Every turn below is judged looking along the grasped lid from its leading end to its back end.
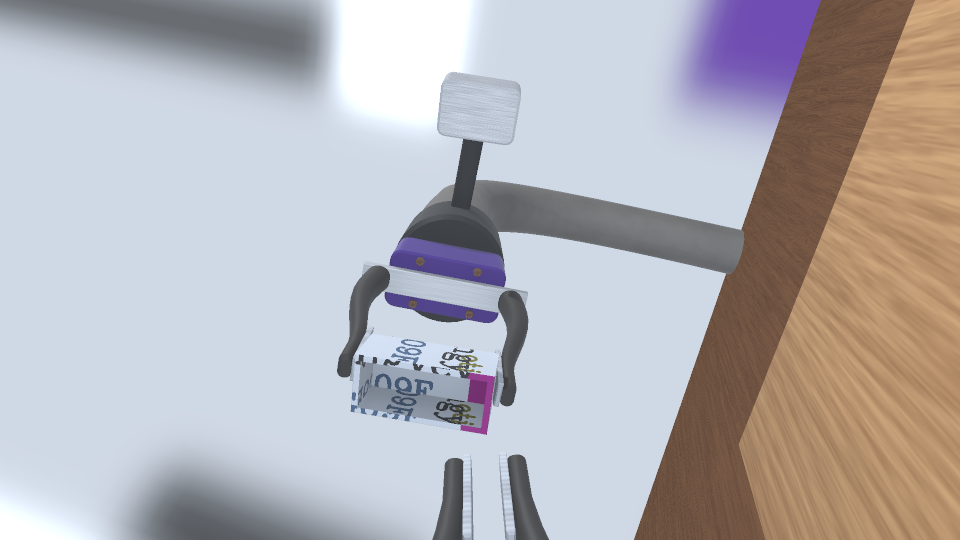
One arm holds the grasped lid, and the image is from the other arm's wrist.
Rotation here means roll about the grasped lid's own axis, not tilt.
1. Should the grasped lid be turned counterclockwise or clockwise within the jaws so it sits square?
Clockwise
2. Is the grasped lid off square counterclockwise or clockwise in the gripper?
Counterclockwise
